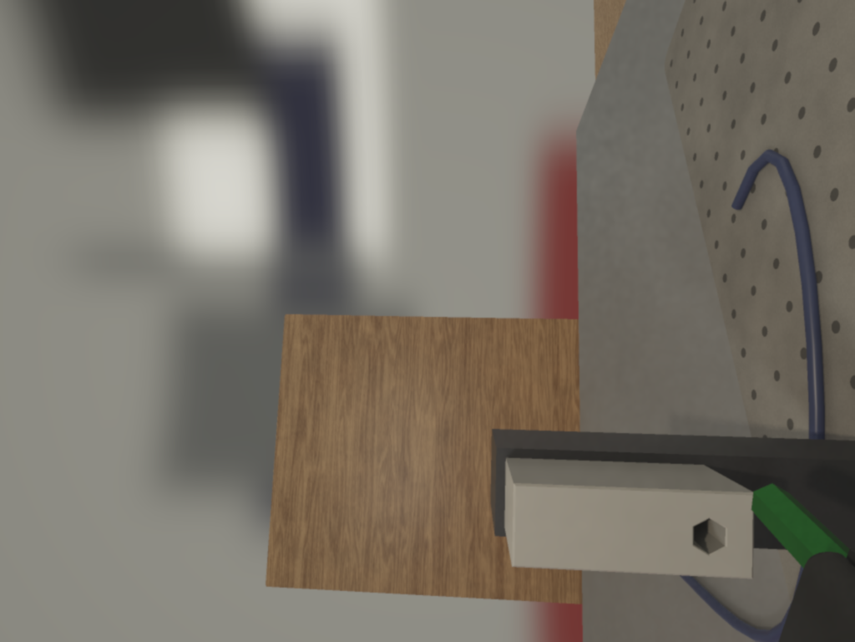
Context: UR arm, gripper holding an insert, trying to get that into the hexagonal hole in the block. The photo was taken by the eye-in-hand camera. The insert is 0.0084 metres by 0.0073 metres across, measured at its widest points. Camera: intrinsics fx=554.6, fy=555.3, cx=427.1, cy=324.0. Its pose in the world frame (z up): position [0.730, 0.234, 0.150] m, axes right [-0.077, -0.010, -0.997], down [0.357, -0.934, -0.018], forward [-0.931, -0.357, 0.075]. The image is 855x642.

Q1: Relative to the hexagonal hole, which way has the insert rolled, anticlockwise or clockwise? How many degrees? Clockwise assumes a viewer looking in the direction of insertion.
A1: 0°

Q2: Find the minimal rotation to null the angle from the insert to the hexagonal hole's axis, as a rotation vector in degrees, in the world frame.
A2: [-1, 1, 13]

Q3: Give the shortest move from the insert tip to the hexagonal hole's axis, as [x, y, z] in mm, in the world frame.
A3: [5.0, -12.4, 5.8]

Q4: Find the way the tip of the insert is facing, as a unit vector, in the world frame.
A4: [-0.99, -0.16, -0.02]

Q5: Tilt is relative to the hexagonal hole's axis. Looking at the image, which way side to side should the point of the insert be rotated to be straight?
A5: Left

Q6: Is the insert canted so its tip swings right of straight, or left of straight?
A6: Right

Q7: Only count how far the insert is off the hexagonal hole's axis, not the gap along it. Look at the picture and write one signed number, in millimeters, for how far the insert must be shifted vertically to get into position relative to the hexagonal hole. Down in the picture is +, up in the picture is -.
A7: +13.3 mm

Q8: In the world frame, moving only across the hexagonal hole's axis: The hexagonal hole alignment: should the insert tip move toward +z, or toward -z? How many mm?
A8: +z, 5.8 mm

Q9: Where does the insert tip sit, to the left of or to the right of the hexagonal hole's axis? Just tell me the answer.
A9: right

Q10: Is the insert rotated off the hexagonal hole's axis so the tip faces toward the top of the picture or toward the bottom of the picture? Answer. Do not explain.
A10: up

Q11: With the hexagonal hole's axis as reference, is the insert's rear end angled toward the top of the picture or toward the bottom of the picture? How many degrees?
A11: down, 13°
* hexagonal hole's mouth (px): (709, 536)
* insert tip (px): (770, 501)
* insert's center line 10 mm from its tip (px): (795, 527)
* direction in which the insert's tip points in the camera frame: [0.10, -0.20, 0.97]
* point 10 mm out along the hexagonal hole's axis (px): (728, 552)
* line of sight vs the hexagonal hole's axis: 28°
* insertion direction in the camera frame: [0.07, 0.02, 1.00]
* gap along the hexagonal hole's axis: 15.7 mm
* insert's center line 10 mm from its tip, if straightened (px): (797, 516)
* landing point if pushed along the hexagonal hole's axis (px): (735, 482)
